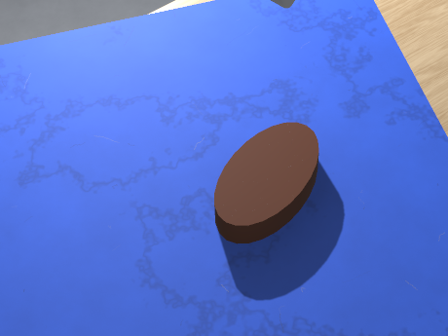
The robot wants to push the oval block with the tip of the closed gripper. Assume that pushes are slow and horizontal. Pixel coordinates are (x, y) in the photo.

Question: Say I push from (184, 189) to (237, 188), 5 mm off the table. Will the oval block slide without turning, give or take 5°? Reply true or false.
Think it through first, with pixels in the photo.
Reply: In the photo, it goes mostly right.
The center of mass is at (267, 181). Projected to the push's height, it's at (267, 187).
The push's line passes through the center of mass.
Pushing right, through the center of mass, slides it with almost no turn.
Answer: true
